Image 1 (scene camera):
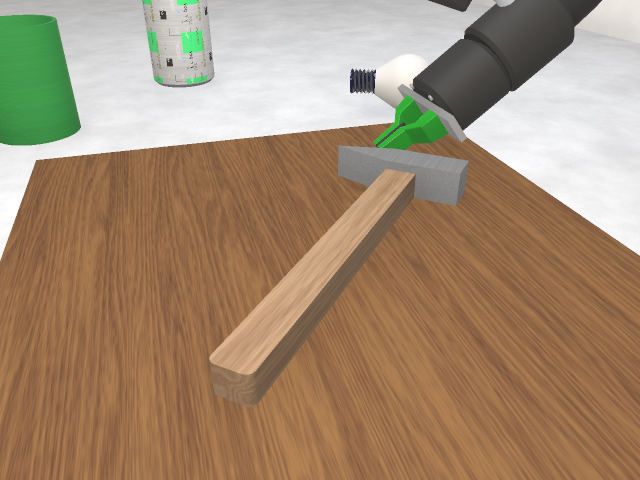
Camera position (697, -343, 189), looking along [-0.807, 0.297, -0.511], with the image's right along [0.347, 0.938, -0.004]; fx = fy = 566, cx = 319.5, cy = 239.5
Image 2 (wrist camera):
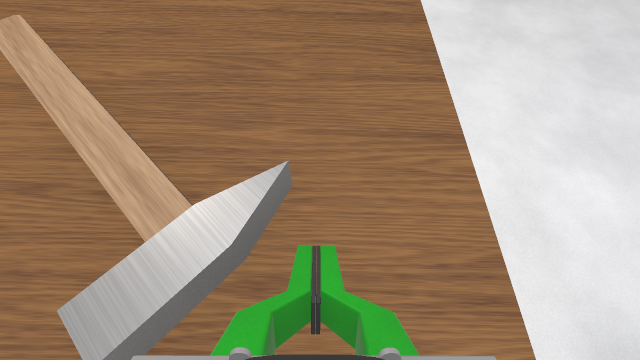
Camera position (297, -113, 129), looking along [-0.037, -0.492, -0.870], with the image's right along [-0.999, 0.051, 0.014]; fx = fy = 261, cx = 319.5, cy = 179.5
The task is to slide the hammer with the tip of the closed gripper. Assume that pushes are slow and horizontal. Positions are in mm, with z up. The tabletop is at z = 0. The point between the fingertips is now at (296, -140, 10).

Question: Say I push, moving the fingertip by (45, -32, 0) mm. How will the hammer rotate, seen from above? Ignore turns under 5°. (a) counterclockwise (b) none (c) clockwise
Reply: a
